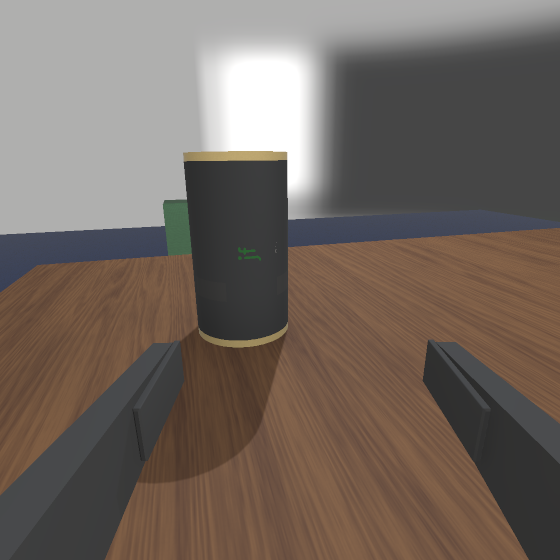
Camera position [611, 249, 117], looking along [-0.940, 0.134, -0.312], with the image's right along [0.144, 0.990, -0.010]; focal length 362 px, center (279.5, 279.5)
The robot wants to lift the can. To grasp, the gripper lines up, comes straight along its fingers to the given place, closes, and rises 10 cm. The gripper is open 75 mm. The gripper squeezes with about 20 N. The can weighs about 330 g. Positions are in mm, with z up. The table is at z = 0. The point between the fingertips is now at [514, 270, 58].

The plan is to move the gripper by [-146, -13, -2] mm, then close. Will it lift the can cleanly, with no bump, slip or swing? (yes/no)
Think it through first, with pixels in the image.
Open fingertips: [186, 254] and [295, 254]
Their height above the table: 56 mm
Way in: clear.
The fingers overlap it by 29 mm from their tips.
Width at the pads: 64 mm
Once gripped, the pads press on it about 5° from head-on.
Weight: about 330 g
Center of mass: [240, 245]
The pads can hold that.
Answer: yes

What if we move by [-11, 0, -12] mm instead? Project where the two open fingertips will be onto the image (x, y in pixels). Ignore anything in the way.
[189, 375] and [403, 375]

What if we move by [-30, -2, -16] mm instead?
[190, 358] and [377, 357]

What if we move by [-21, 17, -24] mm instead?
[238, 382] and [430, 381]

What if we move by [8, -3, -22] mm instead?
[177, 436] and [422, 437]

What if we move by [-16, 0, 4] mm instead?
[186, 327] and [402, 326]

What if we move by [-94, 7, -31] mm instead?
[216, 323] and [345, 322]

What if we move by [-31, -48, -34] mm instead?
[76, 405] and [263, 405]
